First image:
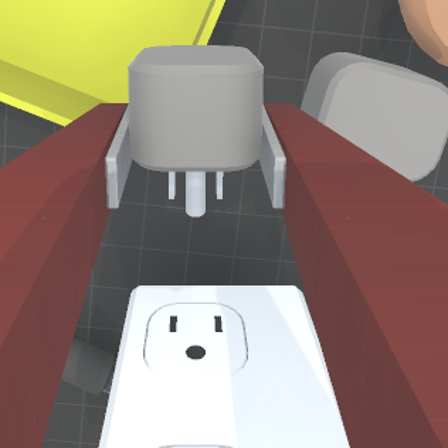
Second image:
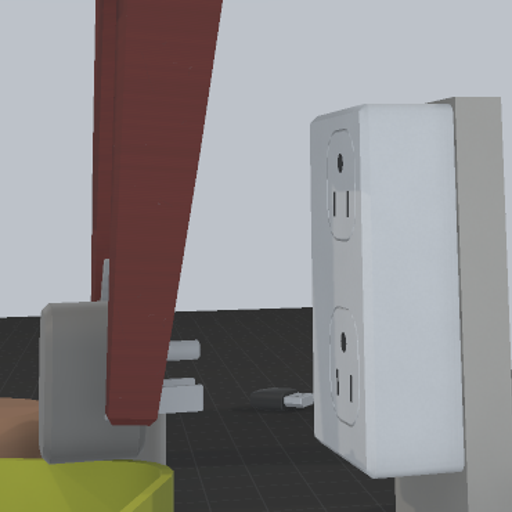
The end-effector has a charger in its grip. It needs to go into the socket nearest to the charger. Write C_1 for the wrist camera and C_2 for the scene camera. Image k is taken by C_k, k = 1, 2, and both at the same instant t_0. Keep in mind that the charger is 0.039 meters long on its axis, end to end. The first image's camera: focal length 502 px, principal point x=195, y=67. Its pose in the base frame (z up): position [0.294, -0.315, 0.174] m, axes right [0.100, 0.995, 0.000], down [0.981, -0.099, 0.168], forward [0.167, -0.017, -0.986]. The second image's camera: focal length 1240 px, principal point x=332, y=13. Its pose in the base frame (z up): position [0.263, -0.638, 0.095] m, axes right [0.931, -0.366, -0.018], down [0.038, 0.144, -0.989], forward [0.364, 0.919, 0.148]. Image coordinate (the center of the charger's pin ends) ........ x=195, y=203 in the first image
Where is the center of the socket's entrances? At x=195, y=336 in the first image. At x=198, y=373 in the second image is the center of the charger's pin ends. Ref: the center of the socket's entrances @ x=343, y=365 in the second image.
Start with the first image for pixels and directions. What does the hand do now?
It's lined up and straight, so guide it straight in.
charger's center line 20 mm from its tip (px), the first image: x=195, y=129
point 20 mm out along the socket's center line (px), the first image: x=195, y=269
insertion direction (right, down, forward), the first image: [0.00, 0.99, 0.17]
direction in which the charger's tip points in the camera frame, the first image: [0.00, 0.99, 0.17]
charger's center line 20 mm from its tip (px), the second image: x=120, y=377
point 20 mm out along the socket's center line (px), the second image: x=270, y=369
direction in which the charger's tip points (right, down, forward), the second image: [0.96, 0.02, 0.27]
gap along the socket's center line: 38.7 mm
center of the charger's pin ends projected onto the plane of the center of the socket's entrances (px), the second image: x=343, y=365
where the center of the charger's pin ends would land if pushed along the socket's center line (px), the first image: x=195, y=336
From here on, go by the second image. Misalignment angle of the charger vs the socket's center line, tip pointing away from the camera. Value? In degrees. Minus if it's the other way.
0
